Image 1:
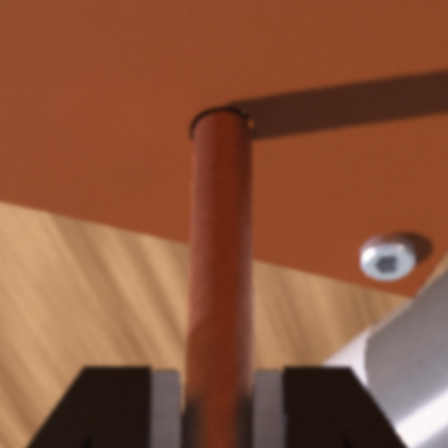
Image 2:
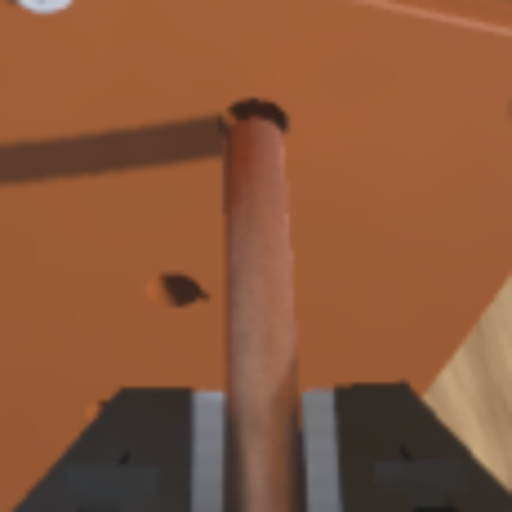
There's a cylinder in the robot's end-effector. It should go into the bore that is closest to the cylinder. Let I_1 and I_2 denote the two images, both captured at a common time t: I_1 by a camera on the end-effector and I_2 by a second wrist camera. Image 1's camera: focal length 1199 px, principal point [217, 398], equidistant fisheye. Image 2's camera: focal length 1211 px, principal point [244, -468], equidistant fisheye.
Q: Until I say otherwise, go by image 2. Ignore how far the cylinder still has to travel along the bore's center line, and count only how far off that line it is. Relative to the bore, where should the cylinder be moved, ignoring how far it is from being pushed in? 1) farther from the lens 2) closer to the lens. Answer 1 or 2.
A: 2
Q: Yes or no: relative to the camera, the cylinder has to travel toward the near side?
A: Yes
